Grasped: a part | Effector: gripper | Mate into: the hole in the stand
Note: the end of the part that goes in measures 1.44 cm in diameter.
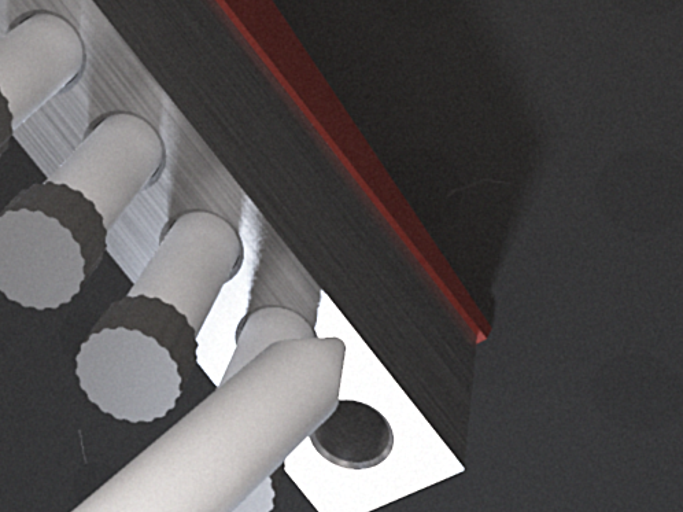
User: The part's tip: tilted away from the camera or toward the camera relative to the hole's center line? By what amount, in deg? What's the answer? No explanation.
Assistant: 4 deg toward
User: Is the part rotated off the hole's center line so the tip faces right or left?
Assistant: Right
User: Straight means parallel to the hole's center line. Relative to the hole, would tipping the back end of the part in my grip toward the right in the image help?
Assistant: Yes
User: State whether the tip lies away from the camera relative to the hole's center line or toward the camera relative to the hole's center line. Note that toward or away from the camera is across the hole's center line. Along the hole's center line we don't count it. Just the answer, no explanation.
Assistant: Toward
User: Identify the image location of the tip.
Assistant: (337, 345)
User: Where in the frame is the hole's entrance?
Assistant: (350, 435)
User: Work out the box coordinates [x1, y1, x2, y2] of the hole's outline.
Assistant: [313, 403, 388, 465]
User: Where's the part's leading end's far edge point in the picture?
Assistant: (335, 354)
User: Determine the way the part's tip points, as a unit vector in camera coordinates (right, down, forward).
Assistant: [0.65, -0.37, 0.67]
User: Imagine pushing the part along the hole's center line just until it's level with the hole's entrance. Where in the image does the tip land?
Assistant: (361, 265)
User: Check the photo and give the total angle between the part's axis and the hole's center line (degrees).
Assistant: 19
